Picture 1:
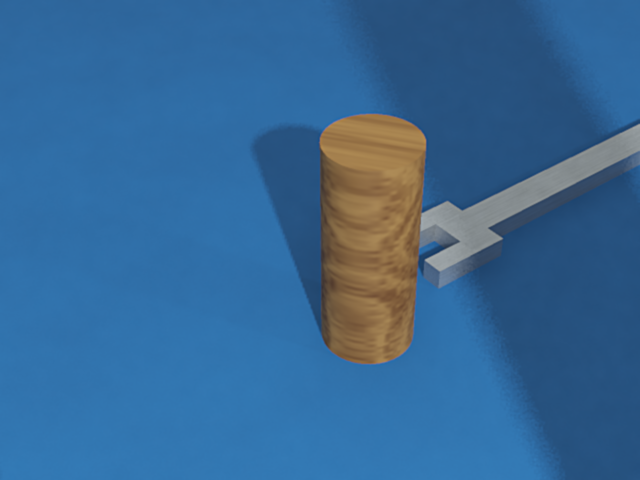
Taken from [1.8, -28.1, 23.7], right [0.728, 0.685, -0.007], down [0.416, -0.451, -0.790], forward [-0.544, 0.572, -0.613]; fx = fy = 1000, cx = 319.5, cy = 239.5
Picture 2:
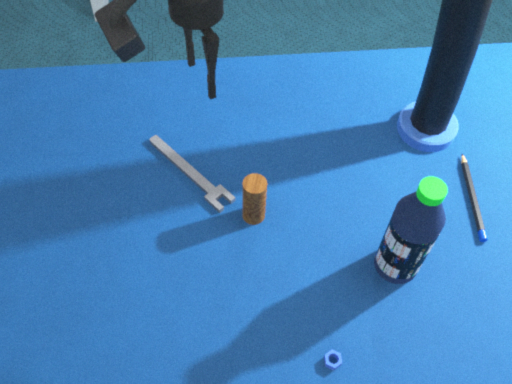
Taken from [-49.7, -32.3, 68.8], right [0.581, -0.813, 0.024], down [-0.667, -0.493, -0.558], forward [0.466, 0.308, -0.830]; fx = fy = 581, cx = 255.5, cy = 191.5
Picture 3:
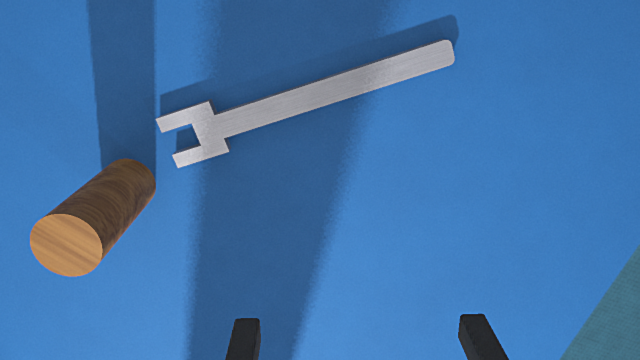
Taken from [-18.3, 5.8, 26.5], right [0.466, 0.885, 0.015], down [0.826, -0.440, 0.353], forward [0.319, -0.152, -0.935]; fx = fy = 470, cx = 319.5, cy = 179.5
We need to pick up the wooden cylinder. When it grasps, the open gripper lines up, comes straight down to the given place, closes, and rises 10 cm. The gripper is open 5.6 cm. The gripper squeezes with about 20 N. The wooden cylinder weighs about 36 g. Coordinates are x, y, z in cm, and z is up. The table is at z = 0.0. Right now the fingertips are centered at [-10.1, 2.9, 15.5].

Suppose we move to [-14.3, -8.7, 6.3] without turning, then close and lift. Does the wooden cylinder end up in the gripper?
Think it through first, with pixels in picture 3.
Open fingertips: [22, 234] and [140, 232]
Their height above the table: 6.3 cm
Way in: clear.
The fingers overlap it by 1.4 cm from their tips.
Width at the pads: 3.1 cm
Once gripped, the pads press on it head-on.
Weight: about 36 g
Center of mass: [102, 210], 0.1 cm horizontally from the middle of where it's gripped
The pads can hold that.
Answer: Yes
